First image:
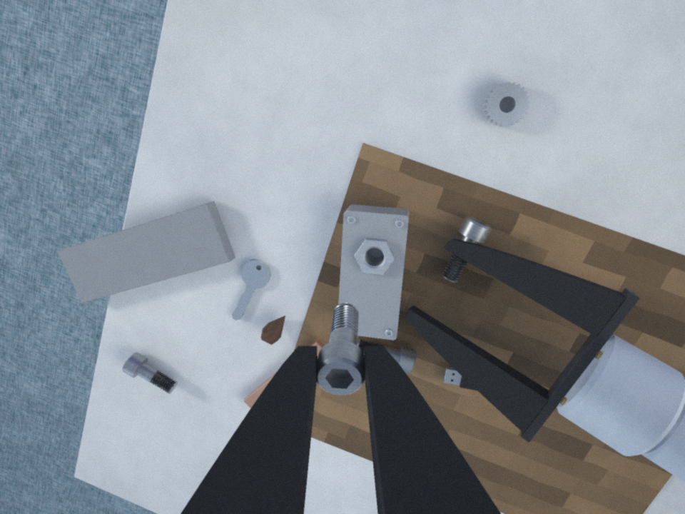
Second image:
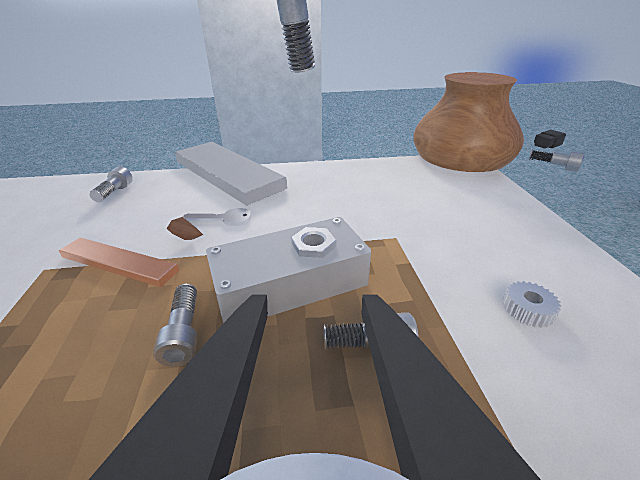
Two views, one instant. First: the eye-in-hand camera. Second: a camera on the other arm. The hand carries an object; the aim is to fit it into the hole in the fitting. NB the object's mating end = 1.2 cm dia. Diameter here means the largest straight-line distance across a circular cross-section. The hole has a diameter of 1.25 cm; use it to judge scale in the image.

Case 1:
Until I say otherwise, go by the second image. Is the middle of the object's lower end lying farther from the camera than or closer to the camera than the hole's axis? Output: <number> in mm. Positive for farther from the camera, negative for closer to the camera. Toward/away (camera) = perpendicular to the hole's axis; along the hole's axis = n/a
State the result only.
3.9
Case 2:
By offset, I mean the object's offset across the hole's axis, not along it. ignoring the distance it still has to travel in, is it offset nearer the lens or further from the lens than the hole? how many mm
further from the lens, 3.9 mm
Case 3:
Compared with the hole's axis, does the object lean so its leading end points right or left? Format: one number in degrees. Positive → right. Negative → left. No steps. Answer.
7
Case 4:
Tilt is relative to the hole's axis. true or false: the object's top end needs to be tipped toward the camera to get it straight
false
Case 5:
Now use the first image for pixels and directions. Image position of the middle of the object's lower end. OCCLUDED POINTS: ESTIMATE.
(346, 313)
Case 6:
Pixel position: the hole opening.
(374, 257)
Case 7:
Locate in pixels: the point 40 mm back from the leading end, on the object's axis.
(340, 372)
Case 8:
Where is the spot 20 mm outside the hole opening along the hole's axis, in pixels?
(371, 266)
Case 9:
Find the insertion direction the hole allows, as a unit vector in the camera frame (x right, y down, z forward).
[0.16, -0.28, 0.94]
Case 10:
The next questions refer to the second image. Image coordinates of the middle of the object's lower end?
(302, 68)
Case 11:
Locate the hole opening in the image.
(313, 238)
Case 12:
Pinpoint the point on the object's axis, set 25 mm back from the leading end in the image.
(291, 2)
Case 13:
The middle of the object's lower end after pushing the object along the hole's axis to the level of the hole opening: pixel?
(308, 234)
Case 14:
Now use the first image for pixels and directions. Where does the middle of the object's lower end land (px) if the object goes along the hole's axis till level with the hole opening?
(366, 258)
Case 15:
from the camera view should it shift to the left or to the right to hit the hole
to the right
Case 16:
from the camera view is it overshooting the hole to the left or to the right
to the left
